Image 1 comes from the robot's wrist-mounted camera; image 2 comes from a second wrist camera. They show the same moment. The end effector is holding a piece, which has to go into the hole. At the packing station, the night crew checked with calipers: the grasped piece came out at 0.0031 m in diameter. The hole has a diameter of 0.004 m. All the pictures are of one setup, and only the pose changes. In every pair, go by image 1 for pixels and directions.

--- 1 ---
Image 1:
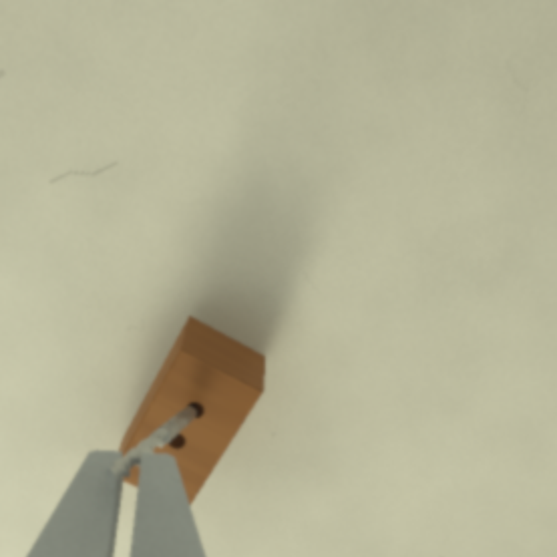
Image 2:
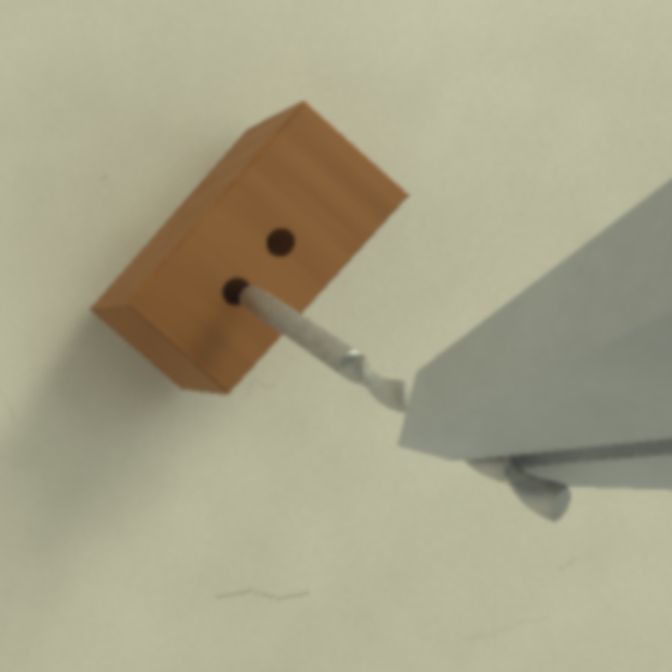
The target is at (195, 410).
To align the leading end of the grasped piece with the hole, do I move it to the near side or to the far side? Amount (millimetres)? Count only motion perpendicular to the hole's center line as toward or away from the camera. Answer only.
0.4 mm to the far side
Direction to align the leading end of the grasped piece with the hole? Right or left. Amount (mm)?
1.0 mm right
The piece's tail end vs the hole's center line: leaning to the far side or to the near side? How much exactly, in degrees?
17° to the near side
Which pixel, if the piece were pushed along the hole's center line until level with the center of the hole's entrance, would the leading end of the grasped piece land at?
(190, 407)

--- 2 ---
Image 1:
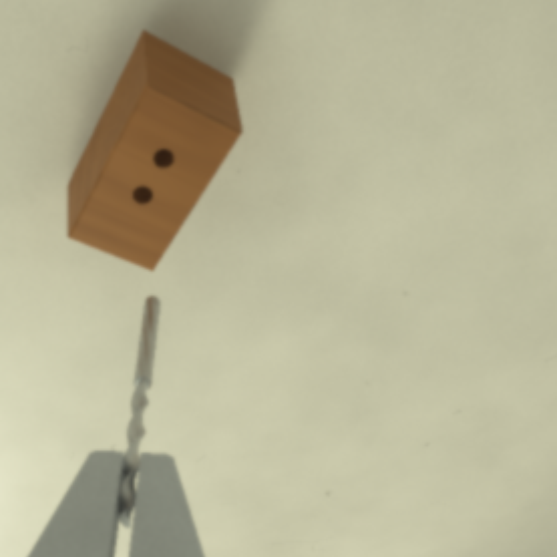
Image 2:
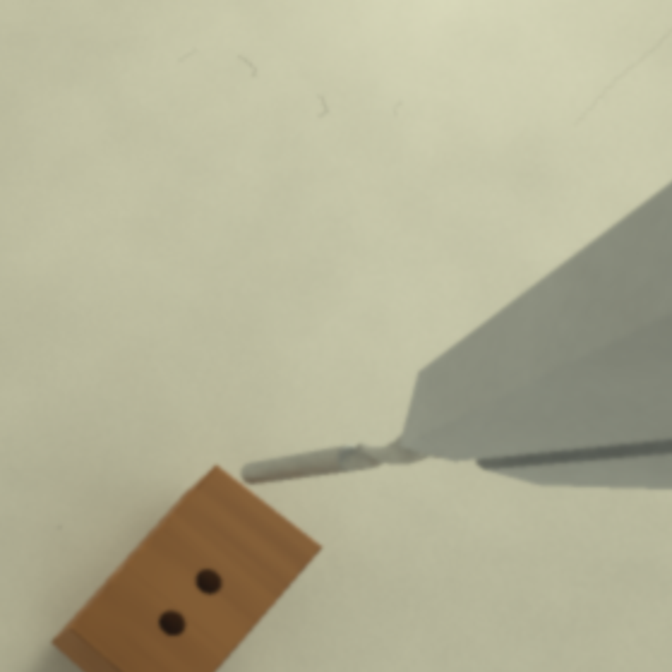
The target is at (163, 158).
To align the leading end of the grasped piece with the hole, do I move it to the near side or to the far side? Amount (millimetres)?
20.1 mm to the near side
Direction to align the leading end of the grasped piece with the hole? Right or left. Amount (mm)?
4.2 mm right
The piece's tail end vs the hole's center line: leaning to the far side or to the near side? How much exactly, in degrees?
11° to the near side
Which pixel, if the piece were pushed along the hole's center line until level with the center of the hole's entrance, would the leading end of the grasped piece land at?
(149, 248)

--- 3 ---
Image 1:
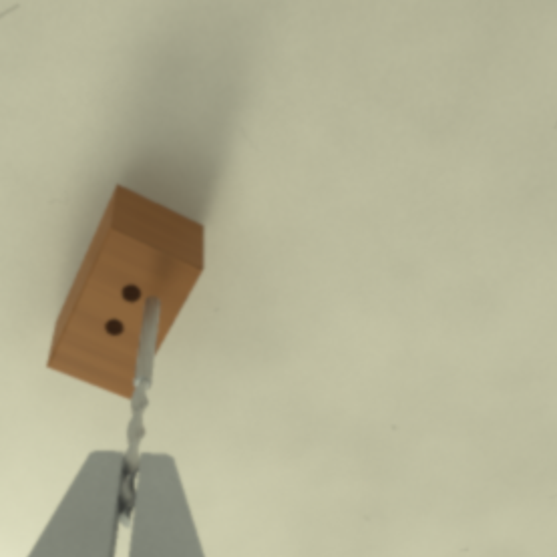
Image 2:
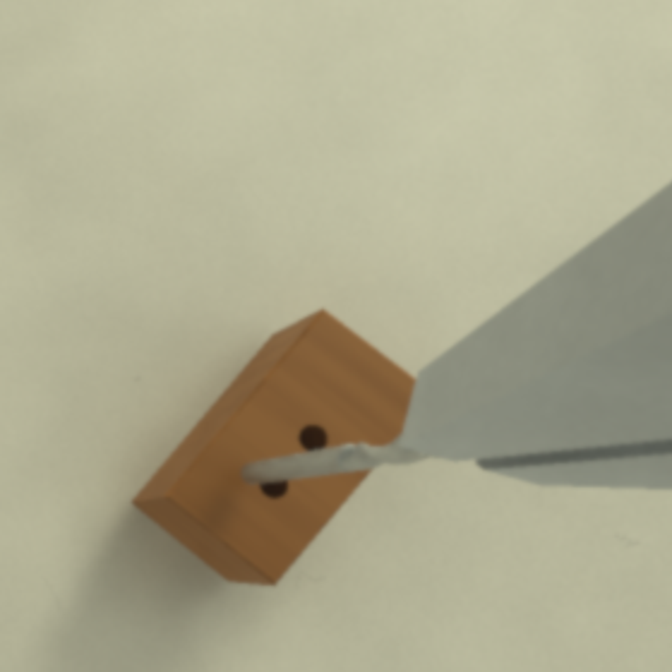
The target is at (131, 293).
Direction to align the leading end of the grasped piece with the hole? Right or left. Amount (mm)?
4.3 mm left
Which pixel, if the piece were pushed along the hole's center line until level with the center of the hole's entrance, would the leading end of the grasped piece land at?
(153, 295)
